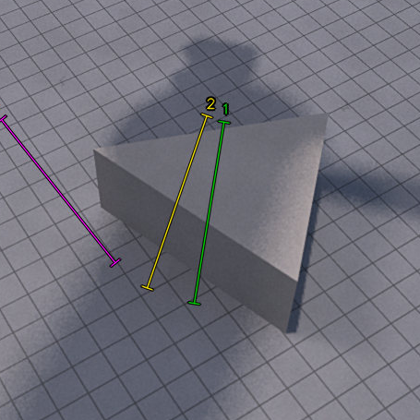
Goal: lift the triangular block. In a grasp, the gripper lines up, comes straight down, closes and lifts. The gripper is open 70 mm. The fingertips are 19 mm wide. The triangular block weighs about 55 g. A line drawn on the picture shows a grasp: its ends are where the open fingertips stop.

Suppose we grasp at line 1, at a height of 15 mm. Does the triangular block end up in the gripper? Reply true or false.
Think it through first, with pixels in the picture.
Open fingertips: (194, 303) and (224, 122)
Way in: clear.
The fingers overlap it by 14 mm from their tips.
Width at the pads: 43 mm
Once gripped, the pads press on it about 25° from head-on.
Weight: about 55 g
Center of mass: (235, 206), 7 mm horizontally from the middle of where it's gripped
The pads can hold that.
Answer: true
